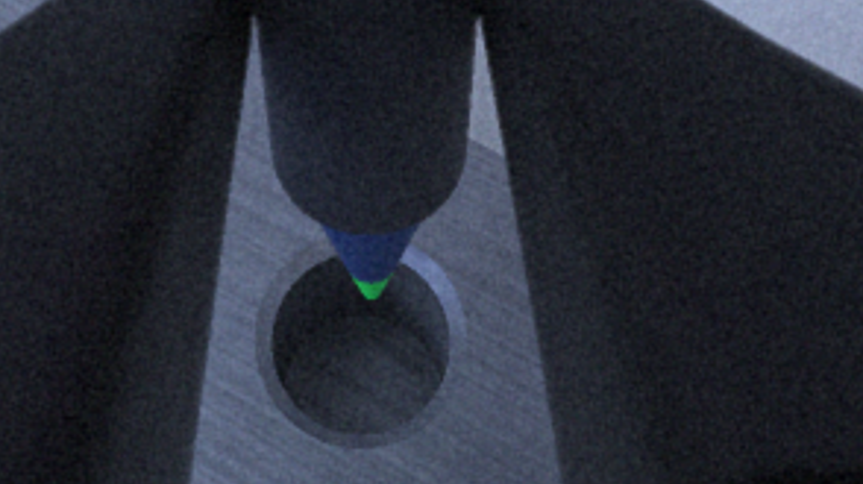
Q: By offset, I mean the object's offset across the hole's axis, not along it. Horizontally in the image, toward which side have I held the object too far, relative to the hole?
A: The right.

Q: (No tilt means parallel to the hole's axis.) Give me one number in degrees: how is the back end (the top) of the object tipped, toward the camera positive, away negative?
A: -6°

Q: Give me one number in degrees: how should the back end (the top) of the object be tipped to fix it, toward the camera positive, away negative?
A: +6°

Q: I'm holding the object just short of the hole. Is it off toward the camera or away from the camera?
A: It's off away from the camera.
